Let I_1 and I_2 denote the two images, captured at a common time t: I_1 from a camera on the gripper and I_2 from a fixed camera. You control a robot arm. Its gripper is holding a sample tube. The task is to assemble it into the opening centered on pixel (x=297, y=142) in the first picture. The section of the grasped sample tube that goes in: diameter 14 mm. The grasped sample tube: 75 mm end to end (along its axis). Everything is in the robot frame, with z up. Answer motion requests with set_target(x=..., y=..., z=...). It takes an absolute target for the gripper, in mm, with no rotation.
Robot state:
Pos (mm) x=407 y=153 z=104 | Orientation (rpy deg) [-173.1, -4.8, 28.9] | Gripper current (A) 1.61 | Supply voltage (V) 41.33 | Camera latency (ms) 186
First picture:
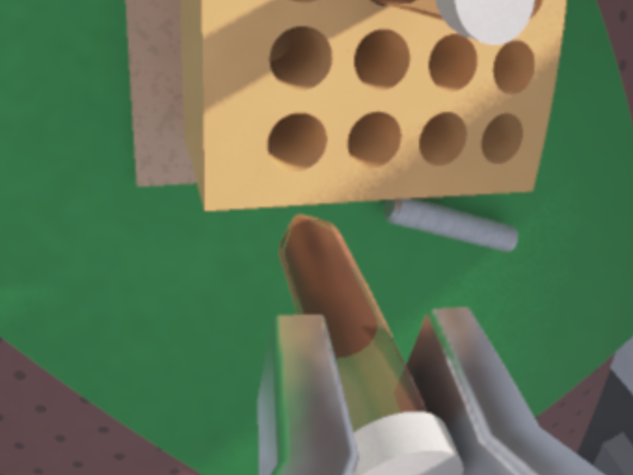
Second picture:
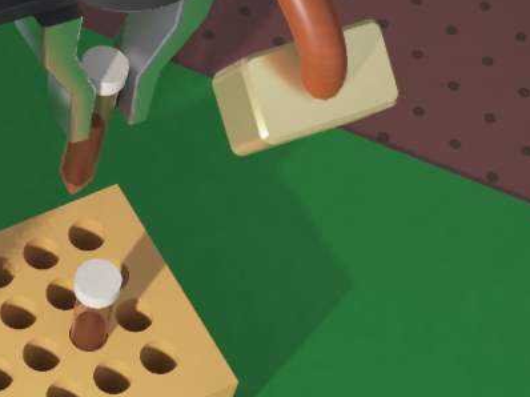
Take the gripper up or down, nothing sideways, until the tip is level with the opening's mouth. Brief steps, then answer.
Now at x=407 y=153 z=104
Move by x=0 y=0 z=-9
x: 407 + 0 = 407
y: 153 + 0 = 153
z: 104 - 9 = 95
Final answer: set_target(x=407, y=153, z=95)
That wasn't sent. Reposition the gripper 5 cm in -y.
set_target(x=407, y=103, z=104)
